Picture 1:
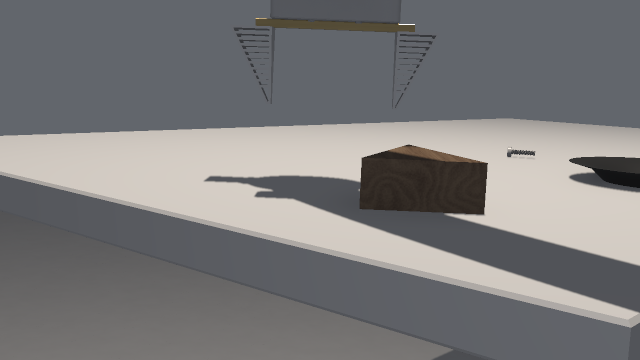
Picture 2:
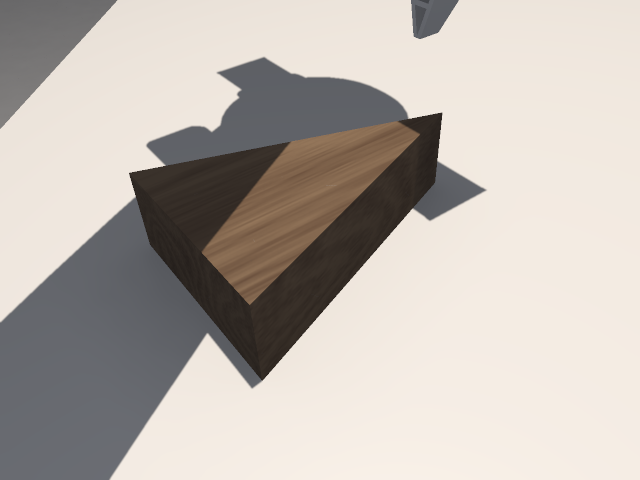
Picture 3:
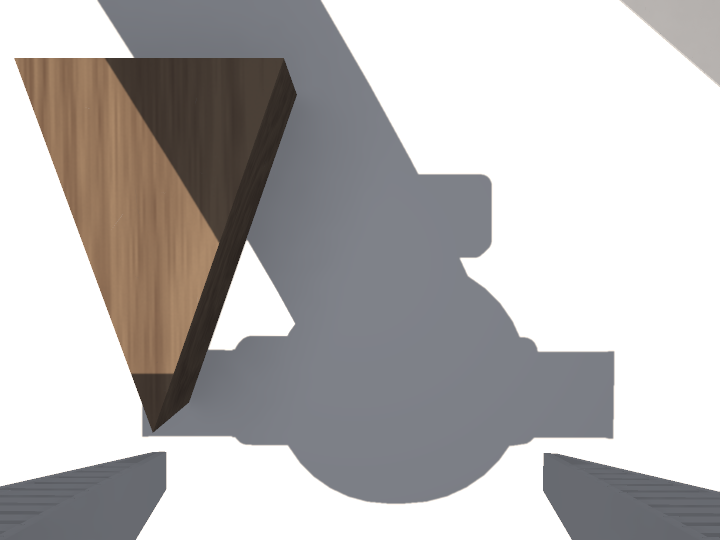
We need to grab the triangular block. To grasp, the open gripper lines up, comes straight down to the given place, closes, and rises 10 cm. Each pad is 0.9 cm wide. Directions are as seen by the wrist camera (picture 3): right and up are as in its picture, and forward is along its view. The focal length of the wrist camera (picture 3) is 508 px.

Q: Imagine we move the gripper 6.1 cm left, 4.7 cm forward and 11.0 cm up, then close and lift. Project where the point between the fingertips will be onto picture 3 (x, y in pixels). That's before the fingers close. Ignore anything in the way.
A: (171, 82)

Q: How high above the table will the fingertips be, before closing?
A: 0.9 cm

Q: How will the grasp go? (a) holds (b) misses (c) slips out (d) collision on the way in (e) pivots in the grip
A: a

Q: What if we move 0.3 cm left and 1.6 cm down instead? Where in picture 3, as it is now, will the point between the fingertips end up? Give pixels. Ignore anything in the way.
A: (341, 539)

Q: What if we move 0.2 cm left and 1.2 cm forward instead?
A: (346, 453)
